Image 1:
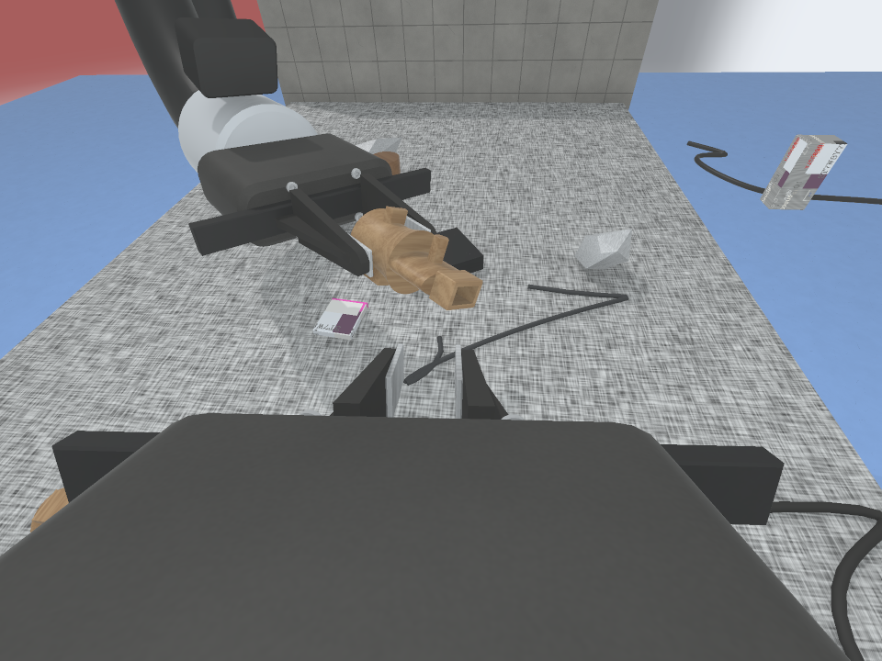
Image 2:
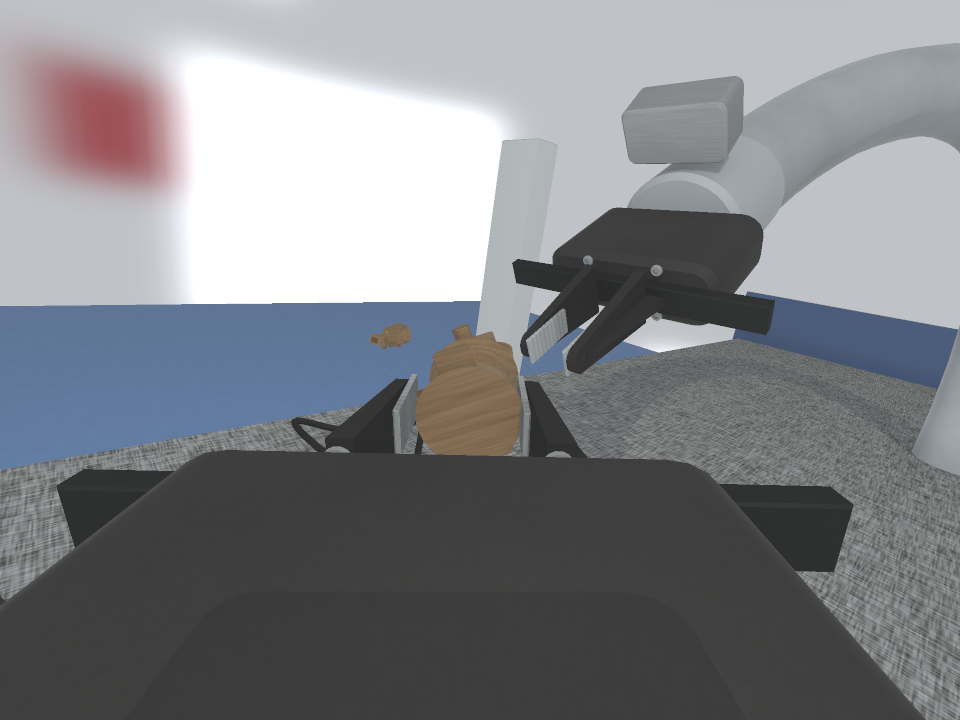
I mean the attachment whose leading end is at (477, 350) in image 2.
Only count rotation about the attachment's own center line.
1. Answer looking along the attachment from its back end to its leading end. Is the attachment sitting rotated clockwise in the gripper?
No

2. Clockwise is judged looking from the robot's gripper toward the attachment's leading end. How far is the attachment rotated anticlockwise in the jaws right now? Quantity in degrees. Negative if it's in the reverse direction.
19

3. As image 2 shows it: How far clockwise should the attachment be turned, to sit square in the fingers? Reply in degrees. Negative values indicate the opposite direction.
19
